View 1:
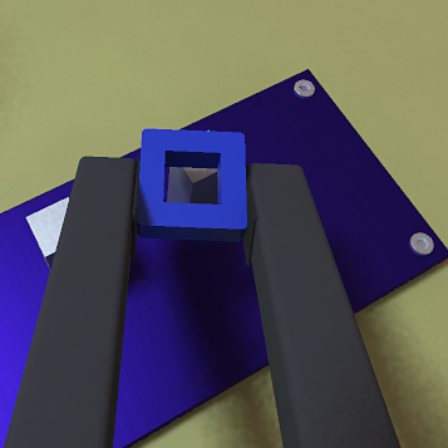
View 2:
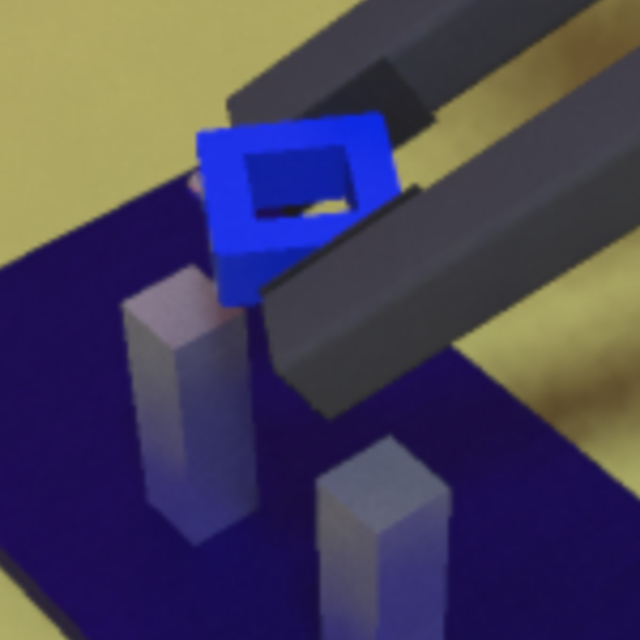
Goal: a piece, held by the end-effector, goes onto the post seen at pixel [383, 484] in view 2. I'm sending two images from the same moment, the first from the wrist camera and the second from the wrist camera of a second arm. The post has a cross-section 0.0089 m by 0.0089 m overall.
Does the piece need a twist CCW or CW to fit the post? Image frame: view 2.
It needs a 30.7° twist CCW.

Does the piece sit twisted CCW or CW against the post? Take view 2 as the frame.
It sits twisted 30.7° CW.

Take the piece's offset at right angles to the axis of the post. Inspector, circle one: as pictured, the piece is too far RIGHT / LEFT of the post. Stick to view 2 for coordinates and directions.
Left

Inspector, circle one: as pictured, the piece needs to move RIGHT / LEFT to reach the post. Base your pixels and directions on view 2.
Right

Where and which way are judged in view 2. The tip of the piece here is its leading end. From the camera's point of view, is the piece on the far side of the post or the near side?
The far side

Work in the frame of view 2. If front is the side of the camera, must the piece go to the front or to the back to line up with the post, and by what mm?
To the front, 23.9 mm.
